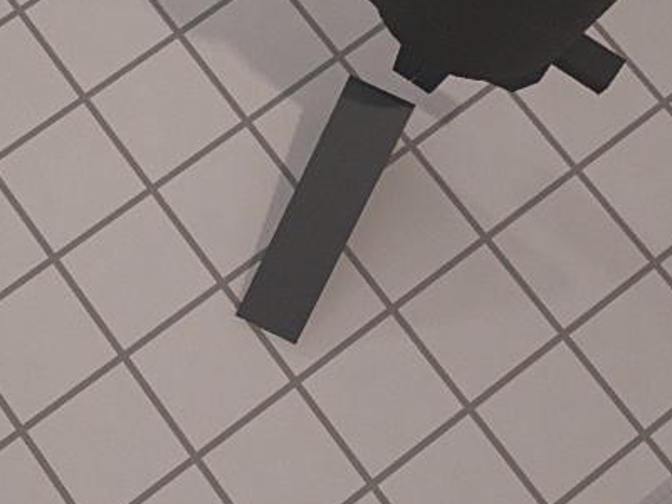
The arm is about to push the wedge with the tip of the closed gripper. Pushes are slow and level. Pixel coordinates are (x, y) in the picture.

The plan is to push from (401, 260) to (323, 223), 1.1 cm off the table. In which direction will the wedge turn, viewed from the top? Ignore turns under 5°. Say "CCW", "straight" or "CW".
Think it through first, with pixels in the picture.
In the picture, it goes mostly left.
The center of mass is at (333, 188).
The push's line passes below the center of mass.
Pushing left, below the center of mass, turns it clockwise.
Answer: CW
